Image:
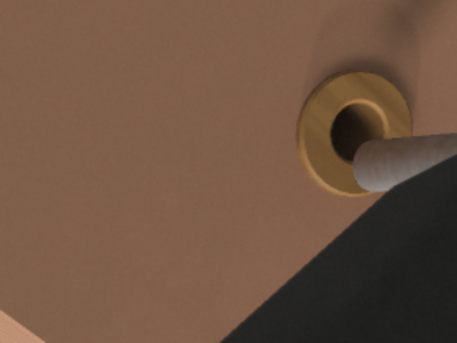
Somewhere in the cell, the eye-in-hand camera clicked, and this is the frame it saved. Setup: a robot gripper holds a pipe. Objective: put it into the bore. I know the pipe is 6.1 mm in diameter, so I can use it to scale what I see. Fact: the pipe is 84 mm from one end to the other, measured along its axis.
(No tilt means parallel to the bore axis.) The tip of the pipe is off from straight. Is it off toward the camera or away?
toward
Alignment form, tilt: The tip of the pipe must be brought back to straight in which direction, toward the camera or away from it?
The tip must be brought back 6° away from the camera.
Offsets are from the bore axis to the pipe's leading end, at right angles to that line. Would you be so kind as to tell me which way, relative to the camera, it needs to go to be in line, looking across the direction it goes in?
Away from the camera
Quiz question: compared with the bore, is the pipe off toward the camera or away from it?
Toward it
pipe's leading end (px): [374, 165]
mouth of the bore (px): [359, 132]
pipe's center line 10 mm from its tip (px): [426, 161]
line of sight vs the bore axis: 29°
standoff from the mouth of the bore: 10.2 mm
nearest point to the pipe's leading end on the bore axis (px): [401, 130]
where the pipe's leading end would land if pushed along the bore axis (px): [333, 166]
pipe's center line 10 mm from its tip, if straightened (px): [418, 164]
